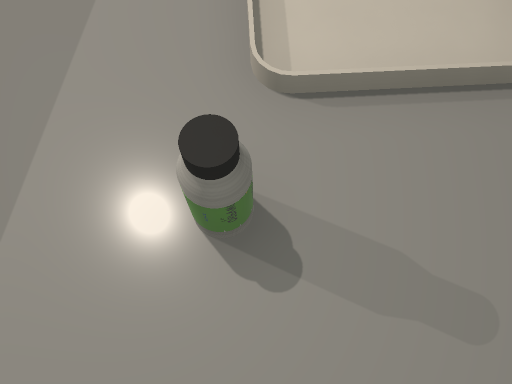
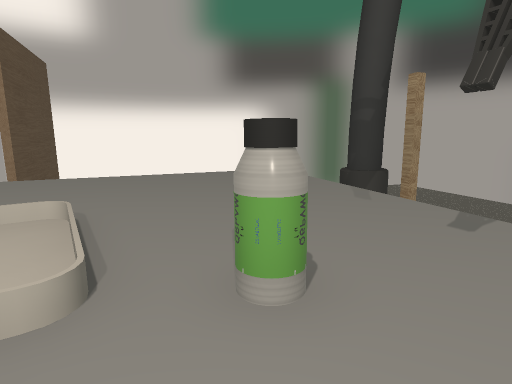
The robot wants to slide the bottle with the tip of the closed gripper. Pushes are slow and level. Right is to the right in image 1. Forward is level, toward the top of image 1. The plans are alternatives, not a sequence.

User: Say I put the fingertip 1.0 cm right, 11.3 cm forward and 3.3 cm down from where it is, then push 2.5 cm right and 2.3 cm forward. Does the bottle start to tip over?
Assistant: Yes

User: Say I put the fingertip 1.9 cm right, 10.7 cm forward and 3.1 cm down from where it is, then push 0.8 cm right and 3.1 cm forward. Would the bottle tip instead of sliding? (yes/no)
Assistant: yes

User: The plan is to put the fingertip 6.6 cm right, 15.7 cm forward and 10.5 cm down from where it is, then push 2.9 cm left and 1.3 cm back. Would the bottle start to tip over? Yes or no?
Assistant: No
